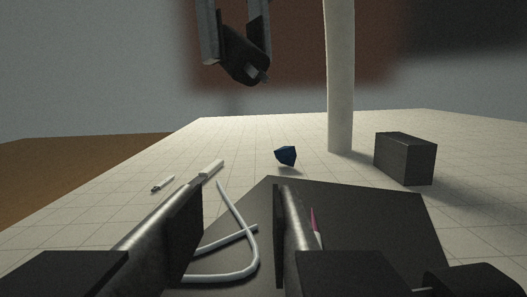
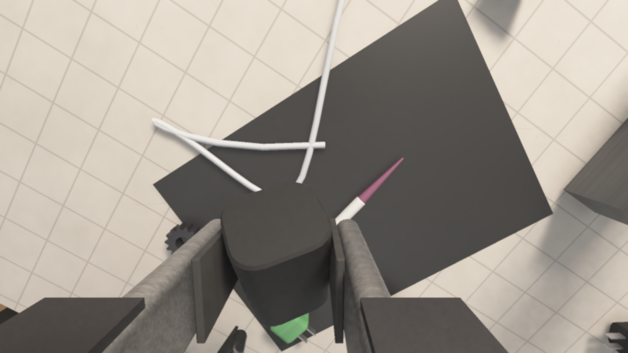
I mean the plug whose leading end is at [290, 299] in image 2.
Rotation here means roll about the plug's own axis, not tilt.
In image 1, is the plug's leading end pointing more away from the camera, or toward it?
toward
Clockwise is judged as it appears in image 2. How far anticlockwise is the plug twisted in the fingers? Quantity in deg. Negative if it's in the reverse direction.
+23
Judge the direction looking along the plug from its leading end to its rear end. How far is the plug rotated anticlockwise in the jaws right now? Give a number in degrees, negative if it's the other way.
-23
